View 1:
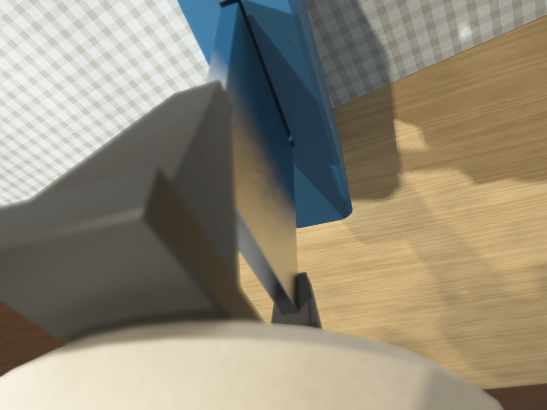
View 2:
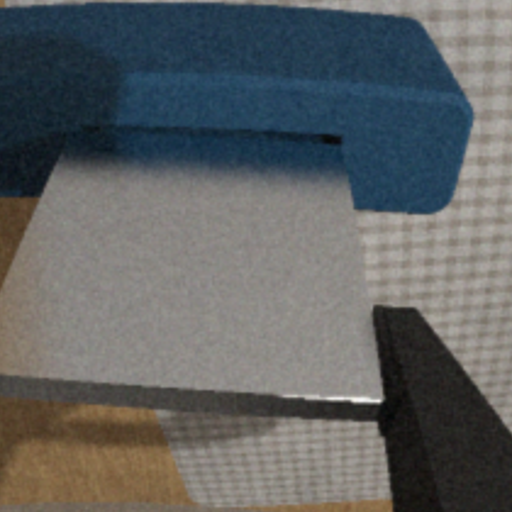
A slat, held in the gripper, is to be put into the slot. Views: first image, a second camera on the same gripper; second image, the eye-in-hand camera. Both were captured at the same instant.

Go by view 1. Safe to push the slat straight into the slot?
Yes. It's lined up and straight, so guide it straight in.
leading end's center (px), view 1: (262, 89)
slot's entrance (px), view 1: (263, 85)
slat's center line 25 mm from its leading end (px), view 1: (260, 136)
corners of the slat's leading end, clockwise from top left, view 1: (221, 7), (237, 2), (292, 150), (280, 153)
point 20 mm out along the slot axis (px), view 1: (262, 120)
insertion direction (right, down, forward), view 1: [0.01, -0.75, 0.66]
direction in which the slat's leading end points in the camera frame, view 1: [0.01, -0.76, 0.65]
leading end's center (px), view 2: (204, 146)
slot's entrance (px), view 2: (205, 140)
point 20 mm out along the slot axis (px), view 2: (198, 190)
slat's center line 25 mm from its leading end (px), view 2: (195, 212)
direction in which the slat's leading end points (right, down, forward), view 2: [0.08, -0.71, 0.70]
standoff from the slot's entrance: 2.8 mm
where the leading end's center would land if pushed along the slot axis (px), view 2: (205, 140)
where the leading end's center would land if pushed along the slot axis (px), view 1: (262, 85)
